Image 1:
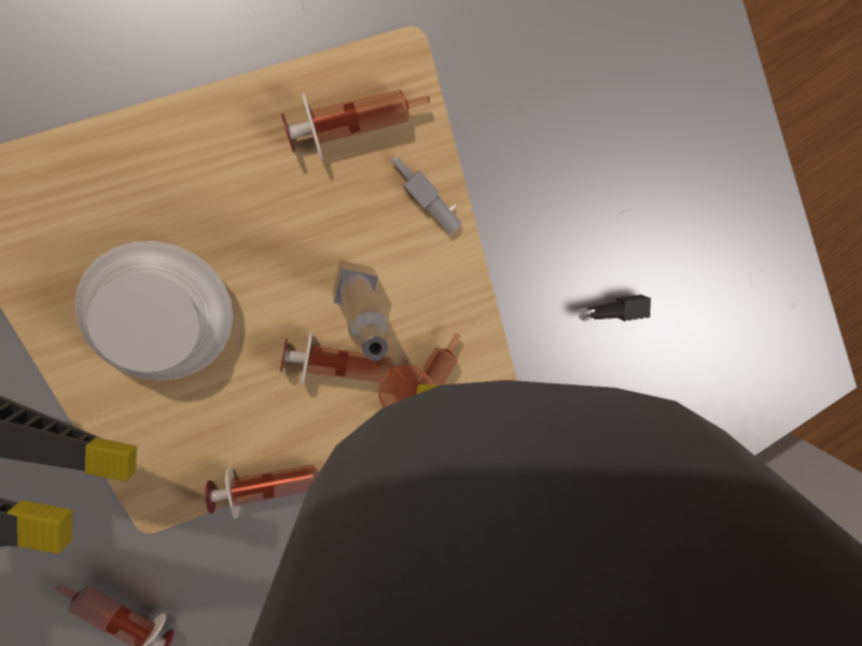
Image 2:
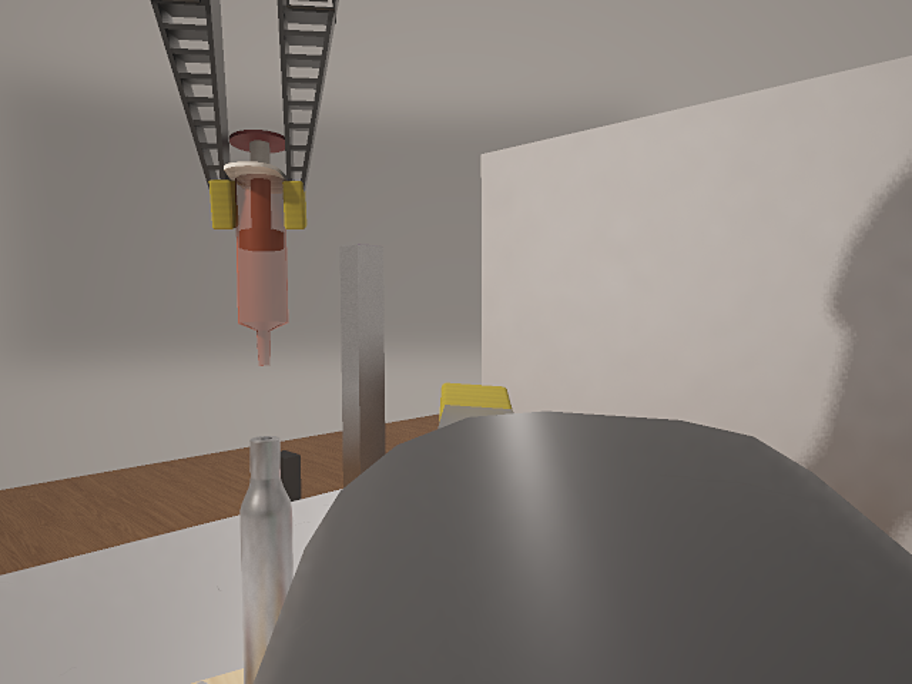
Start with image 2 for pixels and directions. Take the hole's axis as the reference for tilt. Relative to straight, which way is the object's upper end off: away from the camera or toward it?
Its upper end is off away from the camera.

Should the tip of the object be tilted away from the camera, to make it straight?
Yes

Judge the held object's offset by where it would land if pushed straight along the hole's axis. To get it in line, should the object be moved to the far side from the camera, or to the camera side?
To the camera side, 3.7 mm.

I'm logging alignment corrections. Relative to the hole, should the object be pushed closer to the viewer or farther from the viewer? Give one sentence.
It should be pushed closer to the viewer.
